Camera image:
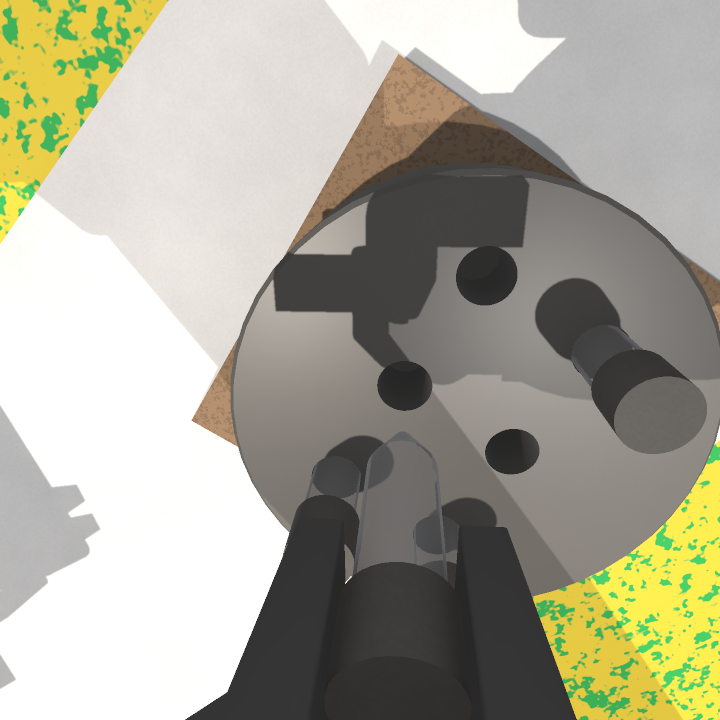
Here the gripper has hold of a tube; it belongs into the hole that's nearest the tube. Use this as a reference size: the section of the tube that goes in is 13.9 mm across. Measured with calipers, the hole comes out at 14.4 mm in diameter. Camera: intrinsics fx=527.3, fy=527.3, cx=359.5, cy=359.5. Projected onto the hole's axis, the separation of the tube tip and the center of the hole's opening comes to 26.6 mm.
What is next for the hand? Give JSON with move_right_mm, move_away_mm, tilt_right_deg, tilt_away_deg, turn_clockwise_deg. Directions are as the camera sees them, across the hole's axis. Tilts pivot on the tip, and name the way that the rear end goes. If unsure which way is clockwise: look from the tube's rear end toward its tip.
{"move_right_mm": 0.2, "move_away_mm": 0.2, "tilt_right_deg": 0, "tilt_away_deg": 0, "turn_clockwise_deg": 0}
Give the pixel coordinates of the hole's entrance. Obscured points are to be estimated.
[404, 386]
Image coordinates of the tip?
[402, 438]
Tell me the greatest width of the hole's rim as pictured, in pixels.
55
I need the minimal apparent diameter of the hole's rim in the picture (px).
49
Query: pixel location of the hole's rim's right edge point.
[432, 387]
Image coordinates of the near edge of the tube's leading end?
[403, 431]
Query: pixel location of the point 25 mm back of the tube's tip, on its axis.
[401, 513]
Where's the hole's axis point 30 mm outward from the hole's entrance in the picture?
[403, 447]
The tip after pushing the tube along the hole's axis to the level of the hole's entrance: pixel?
[404, 385]
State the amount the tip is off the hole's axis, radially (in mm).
0.3
